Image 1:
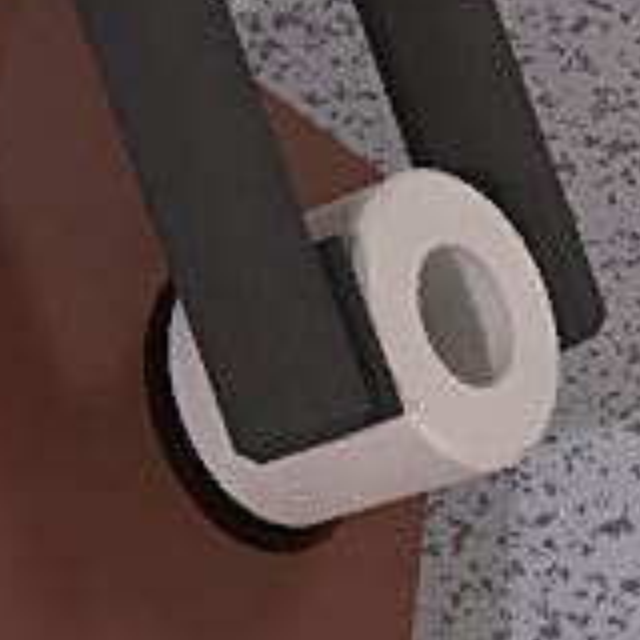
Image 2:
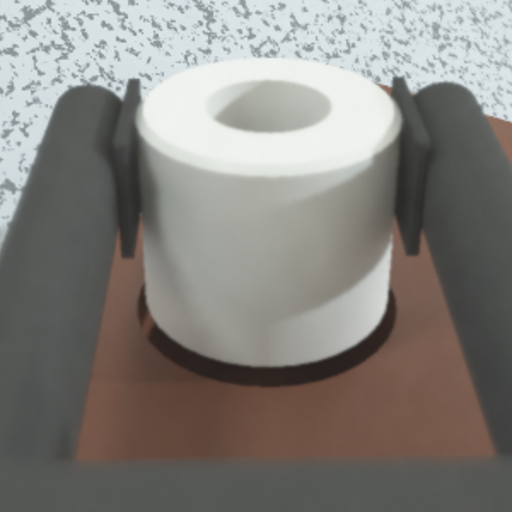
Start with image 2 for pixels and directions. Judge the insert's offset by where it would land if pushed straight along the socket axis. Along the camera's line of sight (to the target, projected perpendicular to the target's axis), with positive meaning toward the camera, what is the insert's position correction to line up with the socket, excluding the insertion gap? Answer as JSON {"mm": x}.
{"mm": -1}
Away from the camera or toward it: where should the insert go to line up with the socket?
Away from it
